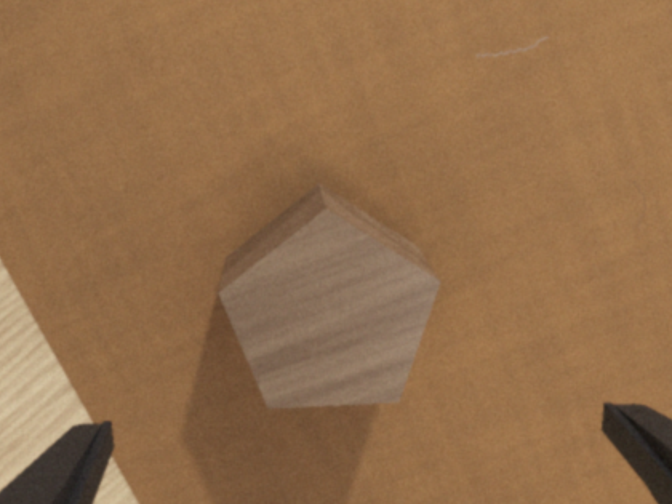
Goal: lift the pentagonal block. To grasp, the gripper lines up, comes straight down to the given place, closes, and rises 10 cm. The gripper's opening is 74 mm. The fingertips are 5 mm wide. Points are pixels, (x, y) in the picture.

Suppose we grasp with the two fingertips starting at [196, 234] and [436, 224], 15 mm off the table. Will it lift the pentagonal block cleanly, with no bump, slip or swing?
No
